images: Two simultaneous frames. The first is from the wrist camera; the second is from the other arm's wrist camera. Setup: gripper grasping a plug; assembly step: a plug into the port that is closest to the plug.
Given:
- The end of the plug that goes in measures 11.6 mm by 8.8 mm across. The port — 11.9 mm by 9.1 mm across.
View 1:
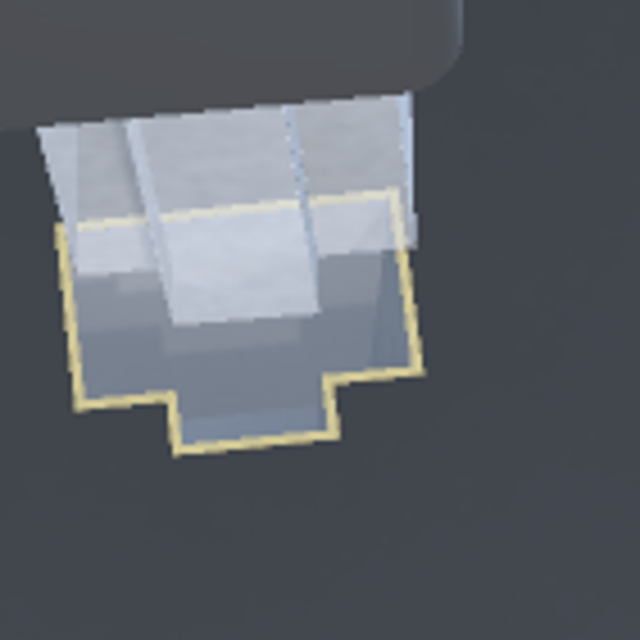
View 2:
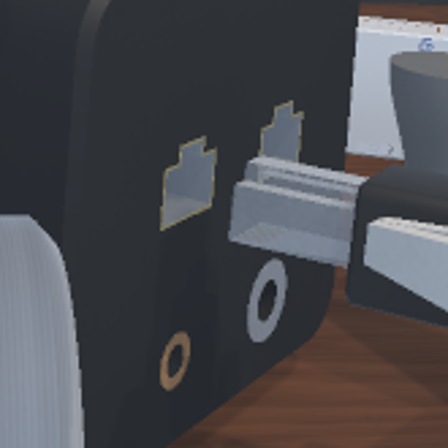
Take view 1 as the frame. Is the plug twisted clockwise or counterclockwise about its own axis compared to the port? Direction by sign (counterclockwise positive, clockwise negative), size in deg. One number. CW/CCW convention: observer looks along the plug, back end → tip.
-6

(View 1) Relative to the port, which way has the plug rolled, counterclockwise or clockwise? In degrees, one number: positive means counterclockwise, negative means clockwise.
-6

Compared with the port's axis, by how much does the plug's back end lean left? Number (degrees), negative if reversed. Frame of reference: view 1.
7

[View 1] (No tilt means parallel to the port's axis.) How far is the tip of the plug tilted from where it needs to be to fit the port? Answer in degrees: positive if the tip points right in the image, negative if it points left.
+7°
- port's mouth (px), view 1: [237, 299]
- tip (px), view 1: [244, 180]
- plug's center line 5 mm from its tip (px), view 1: [229, 100]
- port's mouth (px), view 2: [188, 188]
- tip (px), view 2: [246, 203]
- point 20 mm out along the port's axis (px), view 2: [337, 228]
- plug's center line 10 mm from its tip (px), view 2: [326, 221]
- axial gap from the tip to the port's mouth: 8.1 mm
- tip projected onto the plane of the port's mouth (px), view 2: [189, 187]
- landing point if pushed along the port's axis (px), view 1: [238, 301]
